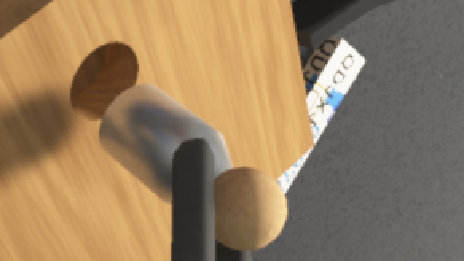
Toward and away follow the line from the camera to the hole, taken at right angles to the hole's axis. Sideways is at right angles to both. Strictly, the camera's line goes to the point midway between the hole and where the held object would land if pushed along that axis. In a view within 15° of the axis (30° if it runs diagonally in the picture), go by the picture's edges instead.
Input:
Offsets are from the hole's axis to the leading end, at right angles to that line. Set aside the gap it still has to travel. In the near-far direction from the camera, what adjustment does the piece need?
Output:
Move it nearer the camera.

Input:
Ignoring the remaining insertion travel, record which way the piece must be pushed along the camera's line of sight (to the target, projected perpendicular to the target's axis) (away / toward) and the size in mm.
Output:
Toward, 2 mm

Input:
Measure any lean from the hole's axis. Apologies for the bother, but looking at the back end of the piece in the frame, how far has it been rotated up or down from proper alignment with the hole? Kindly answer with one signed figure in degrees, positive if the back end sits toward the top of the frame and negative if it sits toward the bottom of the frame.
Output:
-3°

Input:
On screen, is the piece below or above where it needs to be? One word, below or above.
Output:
below

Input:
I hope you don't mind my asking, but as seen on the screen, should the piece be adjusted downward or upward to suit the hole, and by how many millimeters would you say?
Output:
Upward, 2 mm

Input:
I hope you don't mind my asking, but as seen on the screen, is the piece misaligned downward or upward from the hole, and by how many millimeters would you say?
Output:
Downward, 2 mm
